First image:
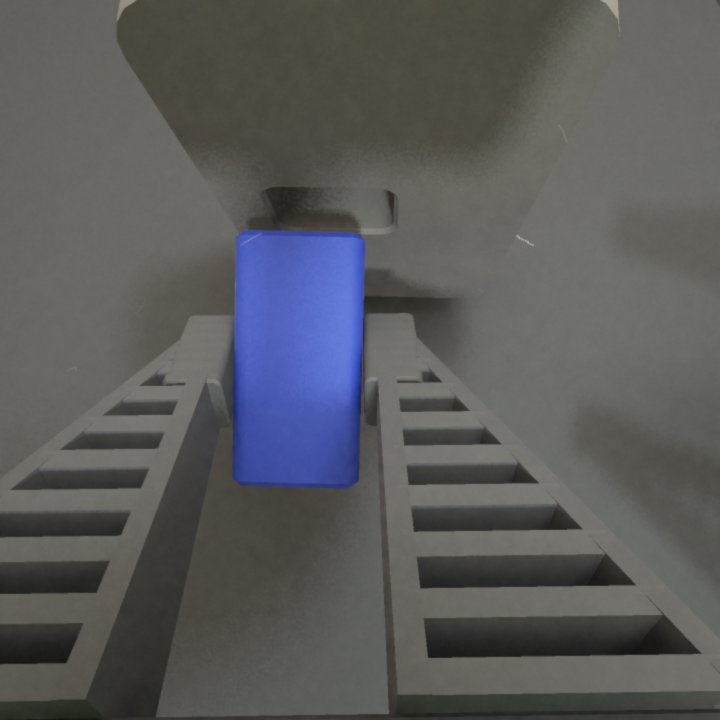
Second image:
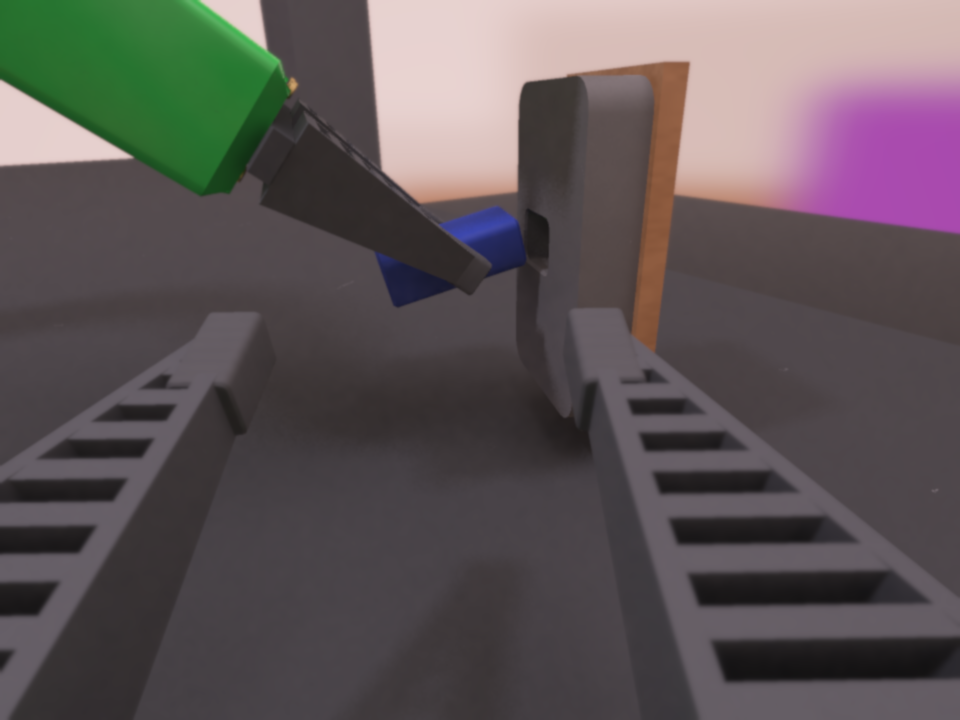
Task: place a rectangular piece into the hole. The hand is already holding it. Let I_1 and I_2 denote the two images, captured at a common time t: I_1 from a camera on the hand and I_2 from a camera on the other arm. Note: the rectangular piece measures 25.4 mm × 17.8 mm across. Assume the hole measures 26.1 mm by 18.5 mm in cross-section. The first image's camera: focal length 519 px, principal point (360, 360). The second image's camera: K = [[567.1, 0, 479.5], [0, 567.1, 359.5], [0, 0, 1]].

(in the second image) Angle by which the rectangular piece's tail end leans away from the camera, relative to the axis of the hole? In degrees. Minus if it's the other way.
3

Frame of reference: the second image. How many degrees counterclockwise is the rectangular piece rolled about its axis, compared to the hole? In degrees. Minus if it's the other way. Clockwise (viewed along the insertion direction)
-4

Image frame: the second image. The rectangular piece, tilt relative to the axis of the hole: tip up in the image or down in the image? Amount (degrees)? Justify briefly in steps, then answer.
Tip at (513, 233)
30 mm back along its center line: (435, 259)
If it were straight, that would be at (432, 239)
The difference has a component of 20.3 px down in the image
At about 2.84 px/mm, that's 20.3 / 2.84 = 7.1 mm
Its tail end leans asin(7.1 / 30) = 14° that way, so its tip points up in the image
Answer: Up, 14°

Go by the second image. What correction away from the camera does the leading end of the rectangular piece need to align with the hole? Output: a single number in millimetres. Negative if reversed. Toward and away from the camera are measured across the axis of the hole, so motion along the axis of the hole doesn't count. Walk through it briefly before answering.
The second image: tip at (513, 233), hole at (535, 241)
The first image: tip at (304, 238), hole at (332, 212)
Let g be the gap along the axis, d the offset away from the second image's camera, and s the offset downward in the second image
s ≈ -3.2 mm
In the second image it looks 8.1 mm out along the axis: 0.95 g + 0.32 d = 8.1
In the first image it looks -5.5 mm across the axis (right is positive): -0.93 d + 0.36 s = -5.5
Solving: g = 7.0 mm, d = 4.7 mm
Answer: -4.7

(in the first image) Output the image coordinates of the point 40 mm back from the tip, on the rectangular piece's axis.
(300, 430)

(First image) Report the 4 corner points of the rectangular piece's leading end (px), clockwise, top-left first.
(239, 229), (359, 232), (359, 246), (256, 243)

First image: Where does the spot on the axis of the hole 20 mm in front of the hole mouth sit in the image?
(326, 302)

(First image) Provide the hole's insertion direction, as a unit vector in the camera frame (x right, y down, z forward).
[0.05, -0.98, 0.20]

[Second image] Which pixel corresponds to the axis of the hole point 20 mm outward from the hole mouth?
(482, 245)

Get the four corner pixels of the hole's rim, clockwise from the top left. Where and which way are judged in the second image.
(525, 209), (548, 222), (547, 275), (524, 257)

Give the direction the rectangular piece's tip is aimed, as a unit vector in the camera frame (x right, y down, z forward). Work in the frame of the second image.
[0.94, -0.33, 0.11]

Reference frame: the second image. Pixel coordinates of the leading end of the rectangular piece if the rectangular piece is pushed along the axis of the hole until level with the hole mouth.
(531, 232)

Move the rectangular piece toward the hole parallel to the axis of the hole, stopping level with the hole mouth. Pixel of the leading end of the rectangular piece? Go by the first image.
(306, 207)

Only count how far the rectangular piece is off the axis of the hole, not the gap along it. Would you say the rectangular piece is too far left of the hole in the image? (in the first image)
Yes

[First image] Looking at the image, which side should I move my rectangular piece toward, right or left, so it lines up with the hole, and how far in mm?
Right, 5.5 mm
